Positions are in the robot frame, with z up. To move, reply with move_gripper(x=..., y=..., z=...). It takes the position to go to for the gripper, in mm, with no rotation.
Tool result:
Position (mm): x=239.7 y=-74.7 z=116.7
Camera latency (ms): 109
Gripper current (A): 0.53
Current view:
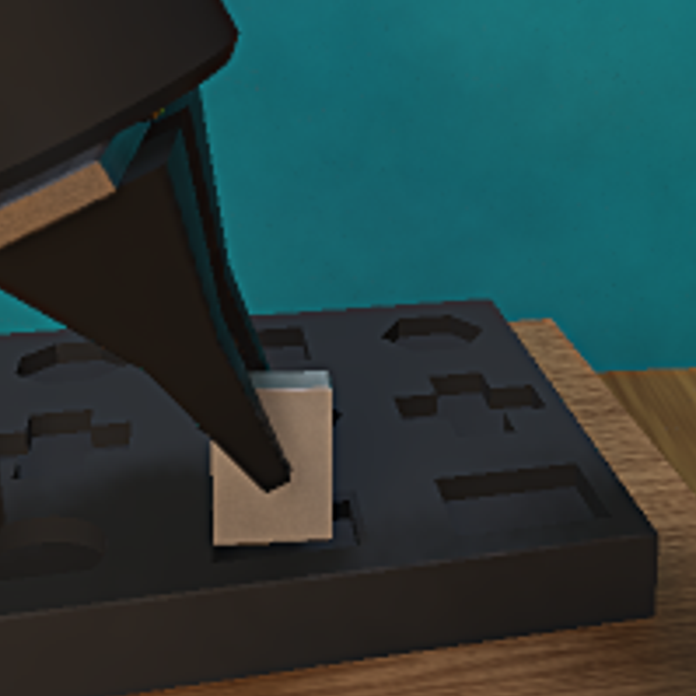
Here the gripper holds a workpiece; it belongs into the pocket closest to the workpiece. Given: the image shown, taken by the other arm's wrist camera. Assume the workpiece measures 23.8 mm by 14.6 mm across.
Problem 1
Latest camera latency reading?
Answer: 109 ms

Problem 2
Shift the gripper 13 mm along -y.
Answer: move_gripper(x=239.7, y=-87.7, z=116.7)
